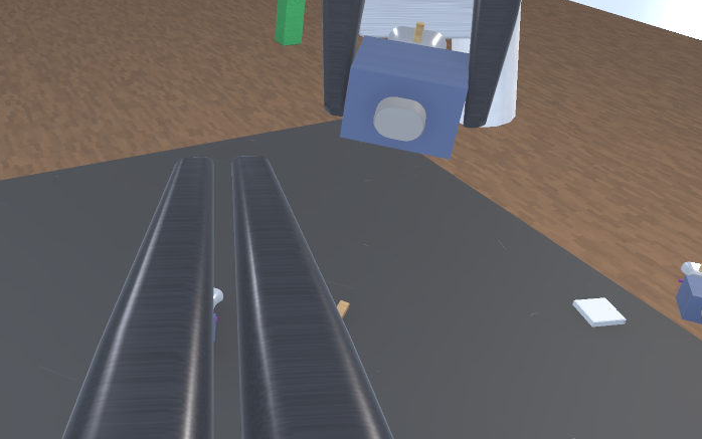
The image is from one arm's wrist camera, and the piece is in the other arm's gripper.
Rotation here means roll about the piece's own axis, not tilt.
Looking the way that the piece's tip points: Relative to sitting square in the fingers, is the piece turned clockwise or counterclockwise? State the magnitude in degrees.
counterclockwise, 7°

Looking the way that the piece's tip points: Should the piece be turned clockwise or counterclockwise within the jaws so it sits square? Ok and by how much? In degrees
clockwise, 7°

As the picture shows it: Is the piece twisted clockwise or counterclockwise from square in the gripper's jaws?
clockwise

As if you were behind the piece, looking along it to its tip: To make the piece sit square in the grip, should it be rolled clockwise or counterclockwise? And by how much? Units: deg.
clockwise, 7°
